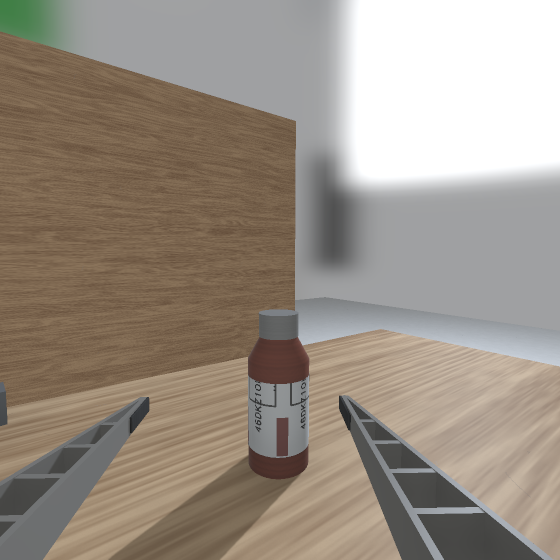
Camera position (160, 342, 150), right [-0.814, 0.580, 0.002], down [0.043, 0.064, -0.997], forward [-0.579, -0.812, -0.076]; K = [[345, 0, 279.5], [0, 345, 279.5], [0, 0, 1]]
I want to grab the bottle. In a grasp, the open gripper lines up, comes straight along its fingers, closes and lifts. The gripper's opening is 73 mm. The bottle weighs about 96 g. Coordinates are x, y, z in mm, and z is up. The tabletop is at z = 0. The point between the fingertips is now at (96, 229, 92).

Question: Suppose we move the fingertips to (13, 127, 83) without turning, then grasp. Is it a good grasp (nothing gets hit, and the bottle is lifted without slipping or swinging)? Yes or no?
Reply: Yes

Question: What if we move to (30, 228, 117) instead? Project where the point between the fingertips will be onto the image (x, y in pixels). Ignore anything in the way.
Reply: (359, 318)

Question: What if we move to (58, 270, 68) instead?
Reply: (394, 482)
